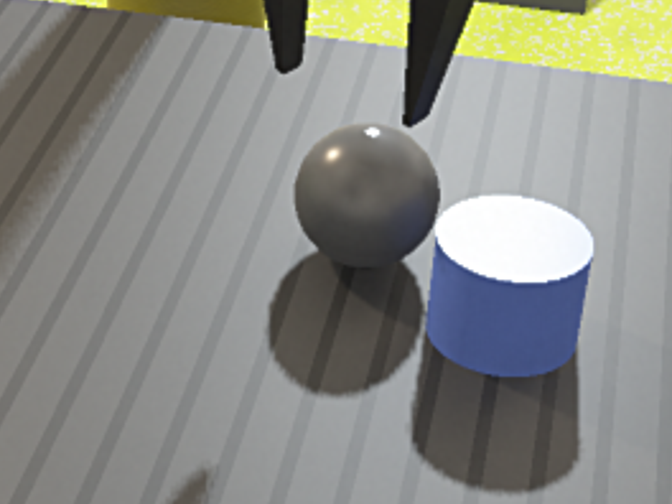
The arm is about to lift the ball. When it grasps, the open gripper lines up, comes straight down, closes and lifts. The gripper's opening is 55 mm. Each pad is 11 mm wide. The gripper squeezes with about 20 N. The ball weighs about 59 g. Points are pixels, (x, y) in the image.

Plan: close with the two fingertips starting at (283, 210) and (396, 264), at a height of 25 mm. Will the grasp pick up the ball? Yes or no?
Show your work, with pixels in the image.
Way in: clear.
The fingers overlap it by 22 mm from their tips.
They only catch its edge, so the first finger pushes it aside.
Answer: No
